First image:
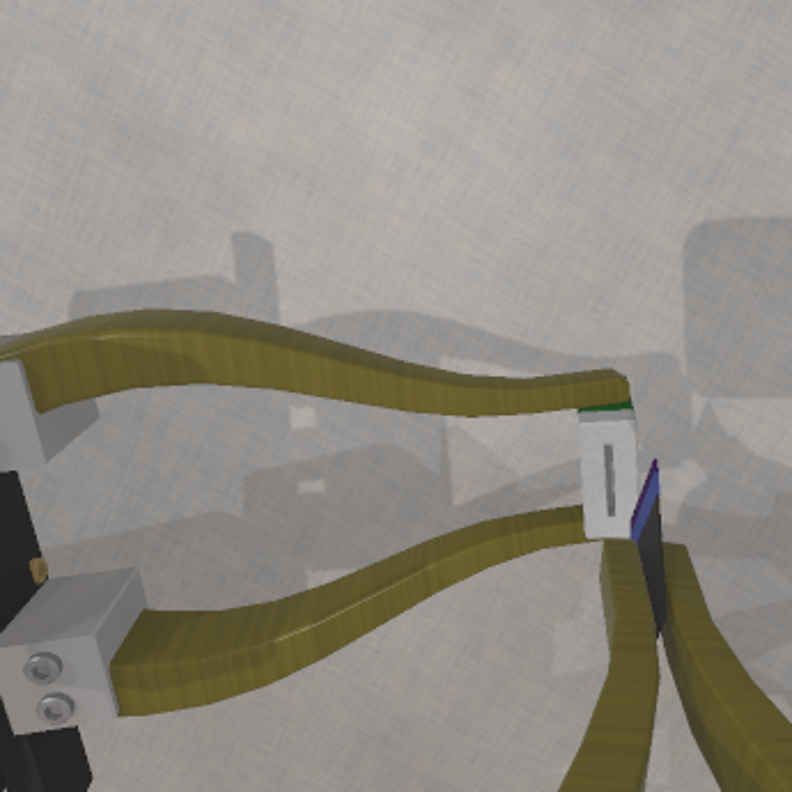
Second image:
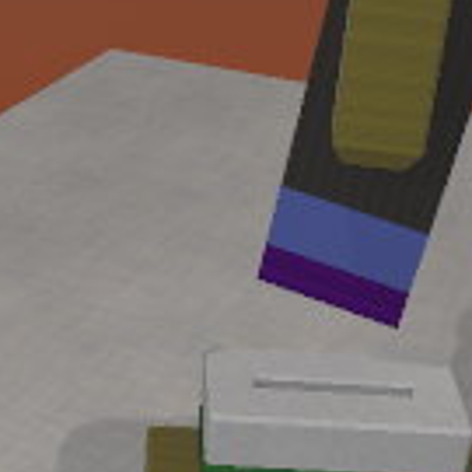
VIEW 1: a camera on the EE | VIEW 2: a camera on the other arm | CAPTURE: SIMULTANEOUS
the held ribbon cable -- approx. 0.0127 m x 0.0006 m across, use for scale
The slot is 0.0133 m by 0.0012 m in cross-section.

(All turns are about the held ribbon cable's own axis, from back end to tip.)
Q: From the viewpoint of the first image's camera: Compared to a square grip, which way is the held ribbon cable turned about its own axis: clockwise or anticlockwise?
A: Clockwise

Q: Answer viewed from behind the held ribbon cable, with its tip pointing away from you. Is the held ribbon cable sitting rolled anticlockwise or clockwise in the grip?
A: Clockwise

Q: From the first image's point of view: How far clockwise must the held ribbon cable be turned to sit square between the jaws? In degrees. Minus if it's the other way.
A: -10

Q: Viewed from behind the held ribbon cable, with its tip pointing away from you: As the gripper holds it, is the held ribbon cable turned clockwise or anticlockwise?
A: Clockwise
